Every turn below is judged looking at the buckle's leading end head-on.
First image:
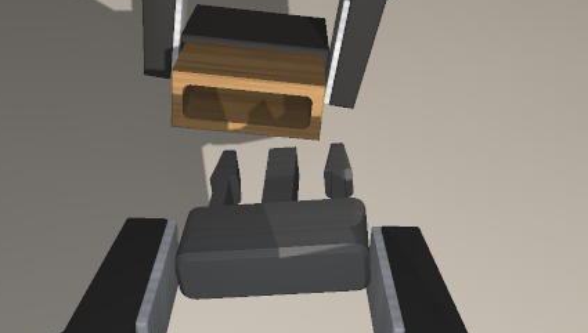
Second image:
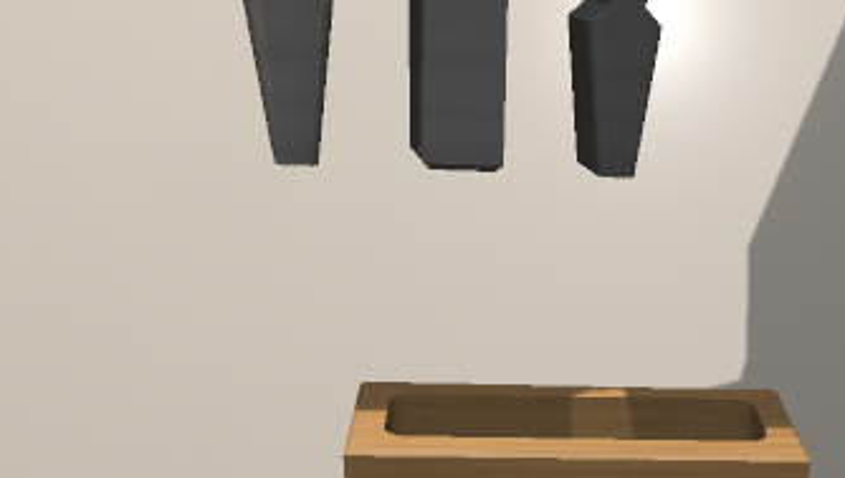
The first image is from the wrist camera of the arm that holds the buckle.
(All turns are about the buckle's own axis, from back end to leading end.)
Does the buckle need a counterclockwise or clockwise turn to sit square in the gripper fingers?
counterclockwise
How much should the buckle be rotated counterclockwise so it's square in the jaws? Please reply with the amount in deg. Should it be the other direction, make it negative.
8
